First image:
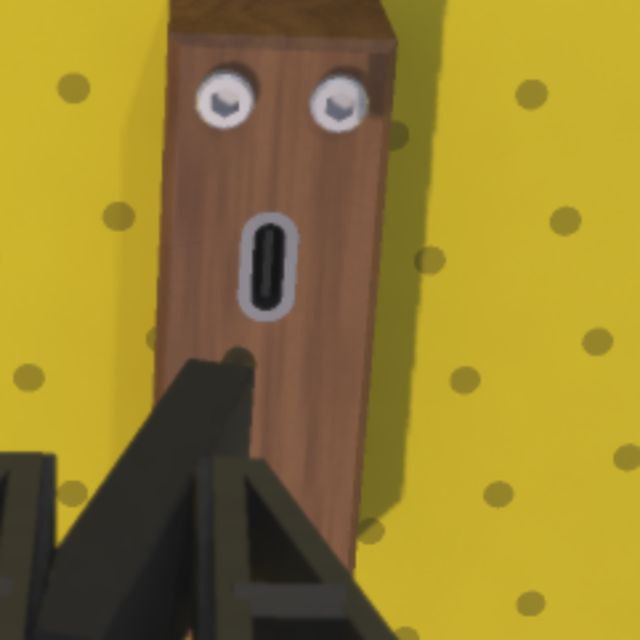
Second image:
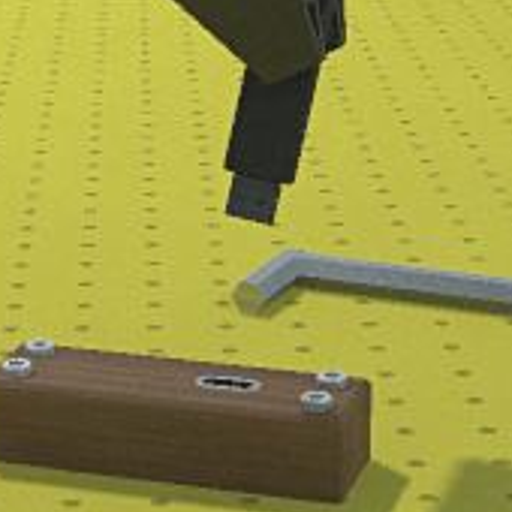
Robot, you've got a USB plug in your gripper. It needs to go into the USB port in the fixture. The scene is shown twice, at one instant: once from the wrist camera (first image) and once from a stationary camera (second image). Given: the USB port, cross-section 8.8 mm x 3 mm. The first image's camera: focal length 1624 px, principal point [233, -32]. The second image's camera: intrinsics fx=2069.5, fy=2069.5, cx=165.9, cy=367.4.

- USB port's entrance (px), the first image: [268, 267]
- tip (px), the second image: [248, 220]
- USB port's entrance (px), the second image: [228, 383]
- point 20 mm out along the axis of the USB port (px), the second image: [228, 267]
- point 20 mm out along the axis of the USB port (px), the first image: [283, 379]
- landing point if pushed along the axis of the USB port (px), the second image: [247, 376]
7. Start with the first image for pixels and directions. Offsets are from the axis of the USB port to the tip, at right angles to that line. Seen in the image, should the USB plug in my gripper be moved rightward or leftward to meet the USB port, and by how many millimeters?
Rightward, 3.7 mm
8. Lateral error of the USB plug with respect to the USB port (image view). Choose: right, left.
Left
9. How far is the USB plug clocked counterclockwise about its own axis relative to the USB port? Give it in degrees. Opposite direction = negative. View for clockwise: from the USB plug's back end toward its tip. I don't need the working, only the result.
0
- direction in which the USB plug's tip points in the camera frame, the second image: [-0.21, 0.97, 0.15]
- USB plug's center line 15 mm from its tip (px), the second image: [269, 128]
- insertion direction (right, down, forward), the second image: [0.01, 0.94, 0.34]
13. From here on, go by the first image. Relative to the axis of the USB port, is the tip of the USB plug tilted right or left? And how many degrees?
13° right
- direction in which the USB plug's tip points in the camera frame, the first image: [0.21, -0.10, 0.97]
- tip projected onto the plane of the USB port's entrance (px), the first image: [225, 243]
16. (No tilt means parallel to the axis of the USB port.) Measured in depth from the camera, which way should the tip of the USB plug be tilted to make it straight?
Toward the camera
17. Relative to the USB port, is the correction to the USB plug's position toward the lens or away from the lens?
Away from the lens
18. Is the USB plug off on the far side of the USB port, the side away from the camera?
No
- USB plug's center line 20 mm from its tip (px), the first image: [172, 513]
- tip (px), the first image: [237, 398]
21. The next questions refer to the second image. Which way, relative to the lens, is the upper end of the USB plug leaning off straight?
Away from the lens
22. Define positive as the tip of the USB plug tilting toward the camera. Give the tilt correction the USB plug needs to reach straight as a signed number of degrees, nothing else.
-12
